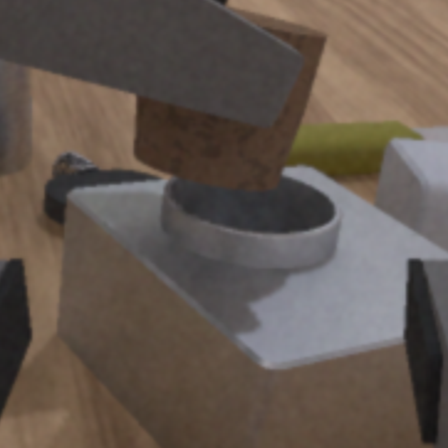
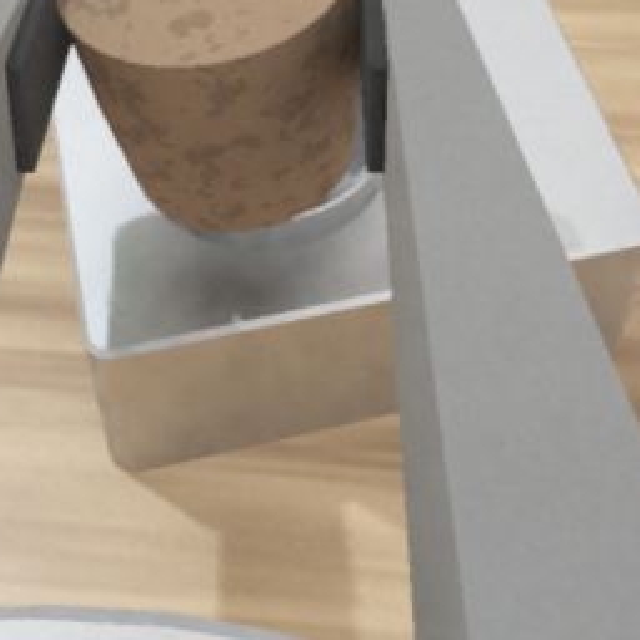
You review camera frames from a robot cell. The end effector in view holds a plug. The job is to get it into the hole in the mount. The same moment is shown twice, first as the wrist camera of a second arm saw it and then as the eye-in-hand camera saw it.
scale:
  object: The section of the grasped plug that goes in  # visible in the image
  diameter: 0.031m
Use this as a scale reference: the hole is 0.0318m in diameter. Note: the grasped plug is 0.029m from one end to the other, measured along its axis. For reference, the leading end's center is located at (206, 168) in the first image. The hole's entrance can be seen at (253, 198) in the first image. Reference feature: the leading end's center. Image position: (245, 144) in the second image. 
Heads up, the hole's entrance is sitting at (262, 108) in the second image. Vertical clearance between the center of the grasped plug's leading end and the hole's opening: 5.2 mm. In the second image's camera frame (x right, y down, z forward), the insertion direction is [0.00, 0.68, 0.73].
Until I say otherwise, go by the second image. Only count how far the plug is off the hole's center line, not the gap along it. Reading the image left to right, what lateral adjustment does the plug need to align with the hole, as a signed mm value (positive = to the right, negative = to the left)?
+2.3 mm
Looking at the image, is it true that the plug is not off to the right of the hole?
Yes
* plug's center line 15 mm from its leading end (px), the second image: (225, 54)
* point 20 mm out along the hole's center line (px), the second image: (258, 3)
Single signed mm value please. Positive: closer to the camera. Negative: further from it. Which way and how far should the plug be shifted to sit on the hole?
-9.6
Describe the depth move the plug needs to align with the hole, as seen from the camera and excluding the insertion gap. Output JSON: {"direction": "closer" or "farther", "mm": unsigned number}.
{"direction": "farther", "mm": 9.6}
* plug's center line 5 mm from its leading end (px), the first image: (211, 142)
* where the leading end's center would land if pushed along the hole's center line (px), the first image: (202, 194)
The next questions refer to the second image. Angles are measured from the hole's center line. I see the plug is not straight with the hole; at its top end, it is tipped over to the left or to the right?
It is tipped to the left.
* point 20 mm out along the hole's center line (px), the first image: (269, 97)
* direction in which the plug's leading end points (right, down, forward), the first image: [-0.22, 0.93, 0.28]
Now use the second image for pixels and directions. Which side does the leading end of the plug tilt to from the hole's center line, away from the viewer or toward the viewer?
toward
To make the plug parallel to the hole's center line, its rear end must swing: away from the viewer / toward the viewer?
toward
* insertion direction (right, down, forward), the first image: [-0.16, 0.88, 0.44]
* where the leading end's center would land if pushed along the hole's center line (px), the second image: (246, 170)
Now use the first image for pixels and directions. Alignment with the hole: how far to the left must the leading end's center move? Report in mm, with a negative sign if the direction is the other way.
-9.6
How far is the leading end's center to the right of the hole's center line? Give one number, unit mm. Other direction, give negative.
-9.6
